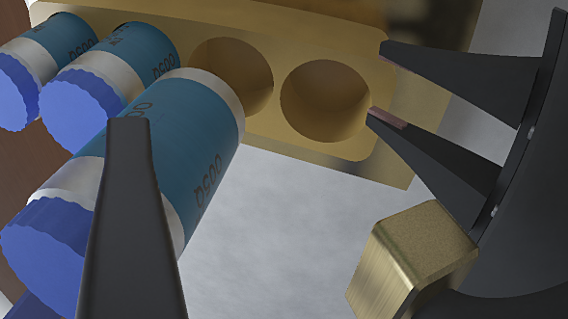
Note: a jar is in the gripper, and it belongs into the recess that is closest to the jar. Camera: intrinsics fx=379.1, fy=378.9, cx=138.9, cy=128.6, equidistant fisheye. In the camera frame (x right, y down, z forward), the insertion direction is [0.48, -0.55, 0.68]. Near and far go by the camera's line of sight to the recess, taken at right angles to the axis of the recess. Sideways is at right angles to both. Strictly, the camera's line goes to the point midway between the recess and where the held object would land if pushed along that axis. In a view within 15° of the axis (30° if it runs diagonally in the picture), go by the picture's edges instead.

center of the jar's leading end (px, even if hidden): (196, 114)
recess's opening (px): (229, 79)
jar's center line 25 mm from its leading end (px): (174, 142)
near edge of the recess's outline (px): (251, 45)
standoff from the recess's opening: 0.0444 m
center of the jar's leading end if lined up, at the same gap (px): (200, 123)
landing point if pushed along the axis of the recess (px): (225, 72)

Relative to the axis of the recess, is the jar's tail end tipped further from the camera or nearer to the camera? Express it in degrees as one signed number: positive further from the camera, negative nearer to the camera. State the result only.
-5

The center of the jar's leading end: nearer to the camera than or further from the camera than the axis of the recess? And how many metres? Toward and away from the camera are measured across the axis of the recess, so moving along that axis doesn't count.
0.0025 m nearer

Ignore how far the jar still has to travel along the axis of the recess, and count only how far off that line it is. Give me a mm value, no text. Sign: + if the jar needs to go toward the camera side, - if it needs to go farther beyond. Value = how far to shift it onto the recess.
-2.5
